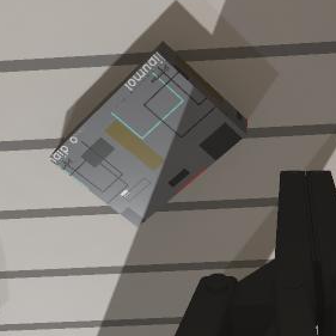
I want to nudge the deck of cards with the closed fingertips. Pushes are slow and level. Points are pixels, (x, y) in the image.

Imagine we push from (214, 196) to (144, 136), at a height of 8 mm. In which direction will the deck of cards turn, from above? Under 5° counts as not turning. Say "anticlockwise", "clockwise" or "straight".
straight
